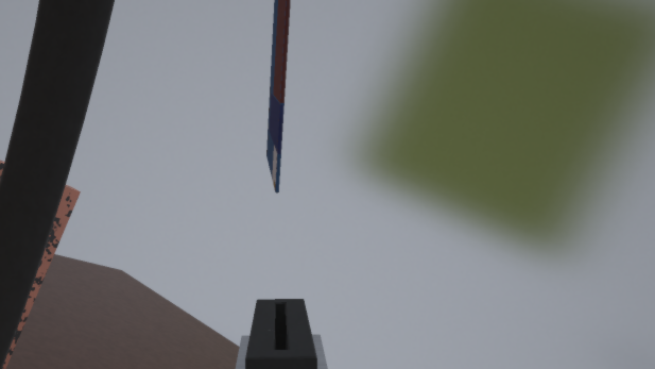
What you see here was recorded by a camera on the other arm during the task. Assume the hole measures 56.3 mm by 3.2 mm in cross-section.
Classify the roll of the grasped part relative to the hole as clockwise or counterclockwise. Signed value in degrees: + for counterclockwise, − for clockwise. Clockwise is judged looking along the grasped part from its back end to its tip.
4

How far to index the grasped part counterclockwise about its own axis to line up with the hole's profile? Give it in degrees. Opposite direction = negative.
-4

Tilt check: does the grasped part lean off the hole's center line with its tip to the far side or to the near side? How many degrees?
far side, 11 degrees

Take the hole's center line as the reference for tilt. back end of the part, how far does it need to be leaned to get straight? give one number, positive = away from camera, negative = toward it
+11°

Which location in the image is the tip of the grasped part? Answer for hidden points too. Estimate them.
(271,171)

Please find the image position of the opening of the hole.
(280,321)

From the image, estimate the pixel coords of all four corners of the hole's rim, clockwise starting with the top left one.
(275,302), (285,302), (287,349), (274,349)

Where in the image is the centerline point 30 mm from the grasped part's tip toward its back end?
(278,52)

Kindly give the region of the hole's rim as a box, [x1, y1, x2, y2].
[274, 302, 287, 349]

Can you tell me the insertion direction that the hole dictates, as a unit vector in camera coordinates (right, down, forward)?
[0.02, 0.98, 0.21]

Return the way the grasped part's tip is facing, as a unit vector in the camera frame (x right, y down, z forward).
[-0.05, 0.92, 0.40]

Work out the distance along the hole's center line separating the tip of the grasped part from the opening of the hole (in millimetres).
42.0 mm

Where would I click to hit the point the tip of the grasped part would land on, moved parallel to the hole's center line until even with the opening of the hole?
(274,320)
